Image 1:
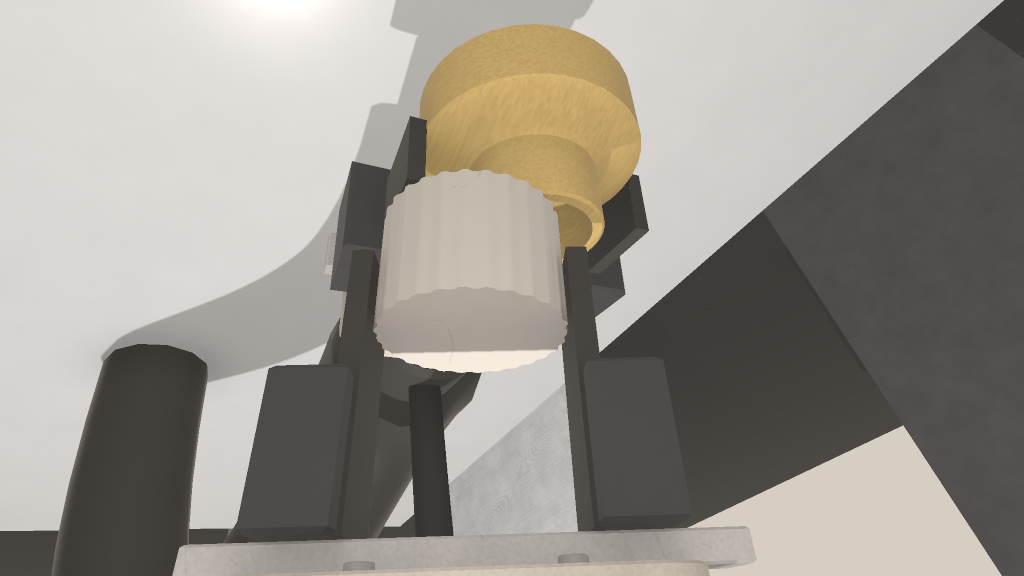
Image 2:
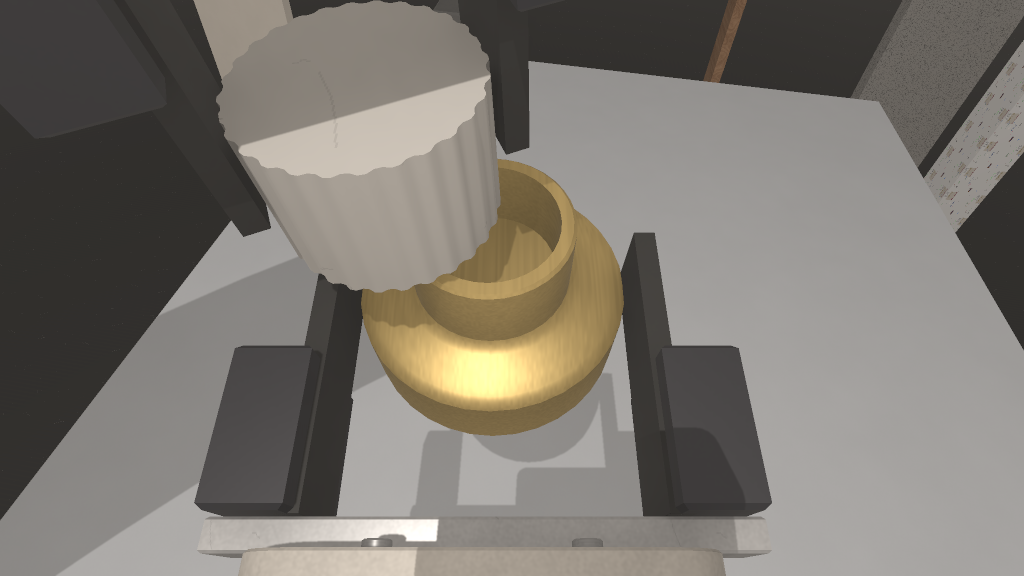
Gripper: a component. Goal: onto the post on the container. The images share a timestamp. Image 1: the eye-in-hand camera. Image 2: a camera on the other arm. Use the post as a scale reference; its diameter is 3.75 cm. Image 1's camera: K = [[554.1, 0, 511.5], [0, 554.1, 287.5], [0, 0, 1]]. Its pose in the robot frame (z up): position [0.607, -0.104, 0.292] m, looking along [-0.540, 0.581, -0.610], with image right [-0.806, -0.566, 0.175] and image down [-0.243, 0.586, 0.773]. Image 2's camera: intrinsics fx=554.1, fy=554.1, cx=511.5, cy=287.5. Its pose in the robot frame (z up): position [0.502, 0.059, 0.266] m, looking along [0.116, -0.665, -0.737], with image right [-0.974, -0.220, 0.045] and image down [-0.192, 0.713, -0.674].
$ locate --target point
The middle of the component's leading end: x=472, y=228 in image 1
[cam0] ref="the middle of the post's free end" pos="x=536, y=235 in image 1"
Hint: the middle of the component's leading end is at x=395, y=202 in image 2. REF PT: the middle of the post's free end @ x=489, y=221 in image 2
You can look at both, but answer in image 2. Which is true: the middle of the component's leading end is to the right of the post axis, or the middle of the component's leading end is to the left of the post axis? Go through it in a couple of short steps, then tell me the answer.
Leading end at x=395, y=202, post at x=489, y=221
Gap along the axis ≈ 3.5 mm
Pushed straight on, it lands at x=398, y=213
Its miss has a component of 88.7 px to the left
Scale that way ≈ 4.74 px/mm
Offset = 88.7 / 4.74 = 18.7 mm
=> left
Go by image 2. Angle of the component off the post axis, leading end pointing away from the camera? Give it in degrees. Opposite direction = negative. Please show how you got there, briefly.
If it were straight, the component would be seen about 41° from end-on
It's seen about 43° from end-on
Its tail end leans 43 - 41 = 2° further from the camera, so its leading end points nearer to the camera
=> -2
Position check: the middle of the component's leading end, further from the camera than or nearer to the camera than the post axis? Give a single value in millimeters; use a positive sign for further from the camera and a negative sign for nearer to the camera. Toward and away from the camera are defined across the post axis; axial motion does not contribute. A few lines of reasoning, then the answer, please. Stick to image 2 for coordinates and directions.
Image 2: leading end at x=395, y=202, post at x=489, y=221
Image 1: leading end at x=472, y=228, post at x=536, y=235
Let g be the gap along the axis, d the offset away from image 2's camera, and s the offset to the right in image 2
s ≈ -18.7 mm
In image 2 it looks 4.8 mm out along the axis: 0.62 g + 0.78 d + 0.1 s = 4.8
In image 1 it looks -3.3 mm out along the axis: 0.83 g - 0.53 d + 0.17 s = -3.3
Solving: g = 3.5 mm, d = 5.7 mm
=> +5.7
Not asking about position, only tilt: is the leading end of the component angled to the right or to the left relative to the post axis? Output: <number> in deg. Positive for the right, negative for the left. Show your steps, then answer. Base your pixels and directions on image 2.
Leading end at x=395, y=202
30 mm back along its center line: x=355, y=79
If it were straight, that would be at x=361, y=82
The difference has a component of 5.8 px to the left
At about 6.28 px/mm, that's 5.8 / 6.28 = 0.9 mm
Its tail end leans asin(0.9 / 30) = 2° that way, so its leading end points to the right
=> +2
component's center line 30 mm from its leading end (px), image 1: x=472, y=334
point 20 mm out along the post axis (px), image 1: x=542, y=299
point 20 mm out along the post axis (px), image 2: x=485, y=152
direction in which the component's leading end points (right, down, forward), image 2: [0.04, 0.54, 0.84]
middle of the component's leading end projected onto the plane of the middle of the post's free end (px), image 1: x=472, y=217
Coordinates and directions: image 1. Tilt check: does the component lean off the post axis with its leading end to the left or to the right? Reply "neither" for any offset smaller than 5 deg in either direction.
neither
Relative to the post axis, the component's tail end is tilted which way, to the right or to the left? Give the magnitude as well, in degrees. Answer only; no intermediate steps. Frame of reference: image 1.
left, 1 deg
